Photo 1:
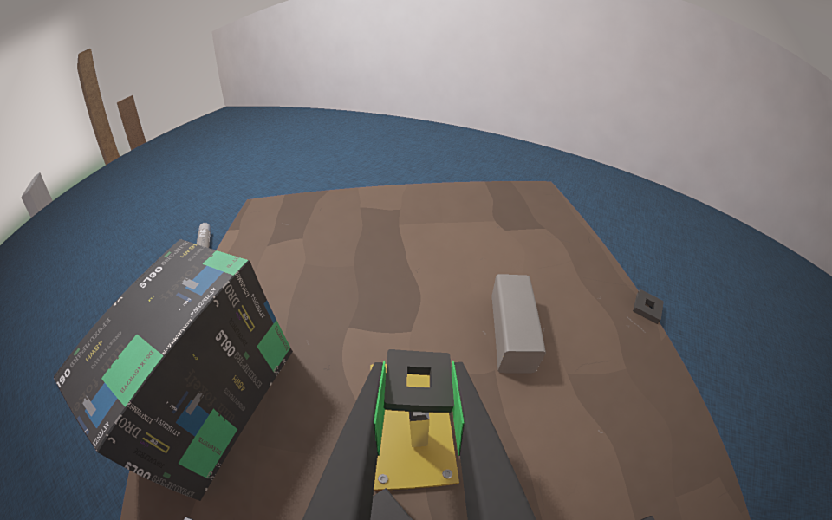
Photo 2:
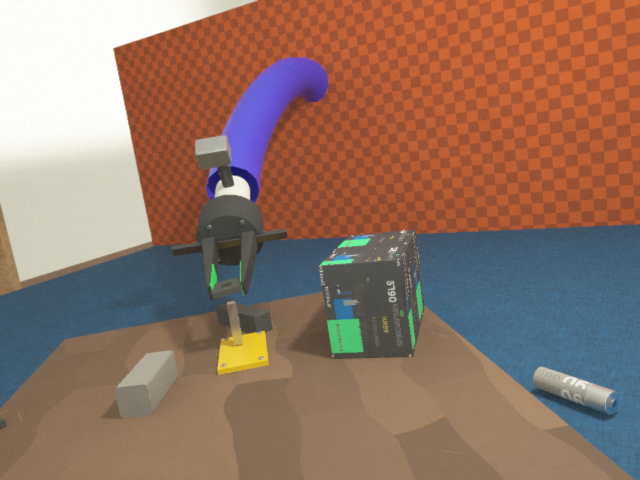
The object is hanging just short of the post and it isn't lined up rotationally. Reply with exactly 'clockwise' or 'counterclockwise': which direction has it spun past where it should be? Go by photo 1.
clockwise
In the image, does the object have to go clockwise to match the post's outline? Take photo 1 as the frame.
No.
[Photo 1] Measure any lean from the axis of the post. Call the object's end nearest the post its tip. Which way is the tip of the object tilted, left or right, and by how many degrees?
Left, 7 degrees
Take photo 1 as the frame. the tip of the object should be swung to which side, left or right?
right
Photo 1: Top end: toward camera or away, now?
away
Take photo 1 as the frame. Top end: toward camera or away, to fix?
toward
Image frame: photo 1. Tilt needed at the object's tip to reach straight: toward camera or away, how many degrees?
Away, 6°
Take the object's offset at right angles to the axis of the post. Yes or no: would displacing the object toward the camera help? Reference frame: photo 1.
Yes
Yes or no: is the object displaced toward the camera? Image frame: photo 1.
No
